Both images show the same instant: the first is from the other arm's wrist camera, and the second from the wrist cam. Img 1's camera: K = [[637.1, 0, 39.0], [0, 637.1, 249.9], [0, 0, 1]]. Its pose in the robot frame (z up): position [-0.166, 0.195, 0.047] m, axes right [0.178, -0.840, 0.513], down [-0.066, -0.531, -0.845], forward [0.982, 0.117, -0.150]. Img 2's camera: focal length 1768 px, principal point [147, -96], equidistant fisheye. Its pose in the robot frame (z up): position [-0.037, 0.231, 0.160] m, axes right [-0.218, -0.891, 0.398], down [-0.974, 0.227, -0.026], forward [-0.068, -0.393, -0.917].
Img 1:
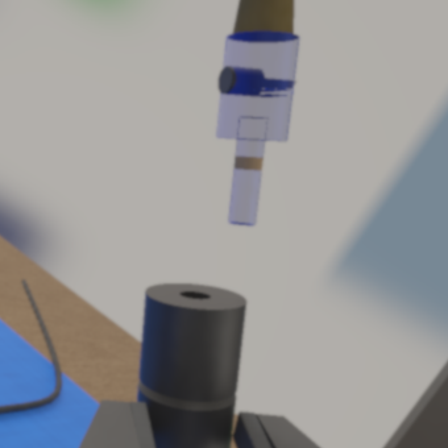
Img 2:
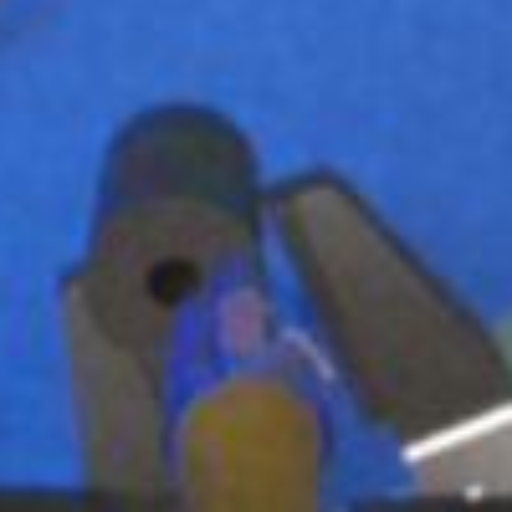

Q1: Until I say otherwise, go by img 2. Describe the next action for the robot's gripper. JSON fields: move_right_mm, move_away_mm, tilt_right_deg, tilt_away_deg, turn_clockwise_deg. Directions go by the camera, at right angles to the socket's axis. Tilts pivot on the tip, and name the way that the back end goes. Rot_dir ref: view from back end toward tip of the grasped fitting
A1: {"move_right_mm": -4.8, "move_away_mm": 5.3, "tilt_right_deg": 0, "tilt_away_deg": 2, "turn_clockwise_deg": 0}
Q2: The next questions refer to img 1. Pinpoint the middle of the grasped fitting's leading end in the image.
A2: [241, 223]
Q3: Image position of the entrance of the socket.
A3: [195, 295]
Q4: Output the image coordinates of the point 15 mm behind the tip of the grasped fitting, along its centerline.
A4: [253, 116]
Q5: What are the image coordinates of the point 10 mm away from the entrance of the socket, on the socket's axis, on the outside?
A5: [201, 225]
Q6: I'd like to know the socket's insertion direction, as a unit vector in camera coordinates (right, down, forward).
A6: [-0.04, 0.98, 0.19]
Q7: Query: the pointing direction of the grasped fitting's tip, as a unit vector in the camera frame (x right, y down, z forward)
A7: [-0.06, 0.98, 0.17]
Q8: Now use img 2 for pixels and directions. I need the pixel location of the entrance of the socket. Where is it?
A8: [173, 283]
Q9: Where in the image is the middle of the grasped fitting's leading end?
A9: [240, 272]
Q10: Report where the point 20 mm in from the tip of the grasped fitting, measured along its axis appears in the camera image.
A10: [245, 397]
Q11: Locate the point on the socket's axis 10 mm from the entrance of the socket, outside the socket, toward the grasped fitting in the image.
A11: [170, 340]
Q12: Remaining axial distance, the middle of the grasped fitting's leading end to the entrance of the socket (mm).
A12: 10.0 mm
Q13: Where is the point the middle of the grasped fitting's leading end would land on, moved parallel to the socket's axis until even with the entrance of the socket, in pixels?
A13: [238, 219]
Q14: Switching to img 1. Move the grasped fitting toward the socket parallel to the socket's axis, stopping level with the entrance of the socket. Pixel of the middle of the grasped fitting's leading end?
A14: [234, 291]
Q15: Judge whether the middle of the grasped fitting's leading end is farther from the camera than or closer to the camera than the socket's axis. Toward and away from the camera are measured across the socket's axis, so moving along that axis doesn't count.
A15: Farther
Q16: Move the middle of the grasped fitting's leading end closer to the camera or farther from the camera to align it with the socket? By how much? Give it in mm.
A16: 4.7 mm closer
